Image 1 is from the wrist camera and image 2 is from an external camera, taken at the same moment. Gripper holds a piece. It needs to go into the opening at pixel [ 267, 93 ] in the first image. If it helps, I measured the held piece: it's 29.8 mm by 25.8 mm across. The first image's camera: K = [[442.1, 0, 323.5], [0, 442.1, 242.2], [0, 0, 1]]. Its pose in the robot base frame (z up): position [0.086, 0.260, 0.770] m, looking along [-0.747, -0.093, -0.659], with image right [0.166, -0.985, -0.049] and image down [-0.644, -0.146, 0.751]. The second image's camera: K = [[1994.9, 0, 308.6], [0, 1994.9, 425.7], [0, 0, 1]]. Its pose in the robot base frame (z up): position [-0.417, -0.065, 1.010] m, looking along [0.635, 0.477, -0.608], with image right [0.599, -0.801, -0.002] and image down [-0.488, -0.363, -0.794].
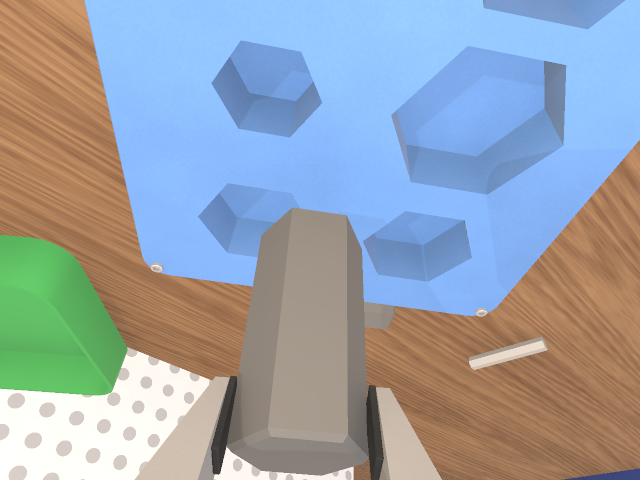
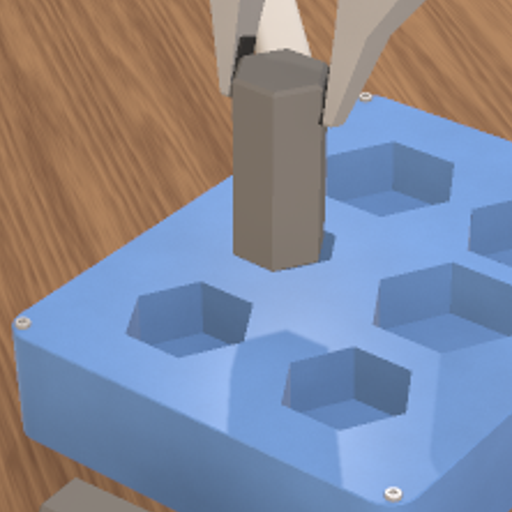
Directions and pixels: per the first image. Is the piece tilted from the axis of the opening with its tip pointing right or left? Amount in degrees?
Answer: 1.0° left

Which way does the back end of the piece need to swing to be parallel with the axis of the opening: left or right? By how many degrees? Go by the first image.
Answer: 1.0° left

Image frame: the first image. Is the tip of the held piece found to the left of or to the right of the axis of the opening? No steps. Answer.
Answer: Right

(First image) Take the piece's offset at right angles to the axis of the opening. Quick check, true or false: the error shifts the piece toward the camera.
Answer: False

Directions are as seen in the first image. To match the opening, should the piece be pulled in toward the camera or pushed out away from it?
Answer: Pulled in

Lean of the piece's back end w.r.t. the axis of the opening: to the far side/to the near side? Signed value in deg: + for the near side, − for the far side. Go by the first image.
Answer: 0.5

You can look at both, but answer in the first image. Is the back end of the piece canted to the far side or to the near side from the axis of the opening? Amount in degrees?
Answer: 0.5° to the near side
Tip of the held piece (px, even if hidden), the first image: (312, 239)
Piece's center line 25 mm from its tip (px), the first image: (307, 311)
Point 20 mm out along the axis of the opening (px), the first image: (256, 137)
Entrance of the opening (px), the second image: (293, 244)
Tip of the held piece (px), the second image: (279, 248)
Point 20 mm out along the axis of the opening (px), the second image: (293, 191)
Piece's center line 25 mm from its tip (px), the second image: (279, 176)
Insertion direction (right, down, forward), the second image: [0.00, 0.79, 0.61]
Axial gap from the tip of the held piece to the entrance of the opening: 22 mm
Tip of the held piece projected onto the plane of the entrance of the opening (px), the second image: (279, 307)
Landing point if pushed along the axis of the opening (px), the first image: (316, 189)

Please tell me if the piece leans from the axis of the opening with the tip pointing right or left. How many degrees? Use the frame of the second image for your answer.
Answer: 1.1° left

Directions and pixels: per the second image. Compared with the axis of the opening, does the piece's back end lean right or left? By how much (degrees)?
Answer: 1.1° right

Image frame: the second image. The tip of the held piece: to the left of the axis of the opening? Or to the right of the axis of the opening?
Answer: Left

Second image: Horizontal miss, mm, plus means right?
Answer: -5 mm
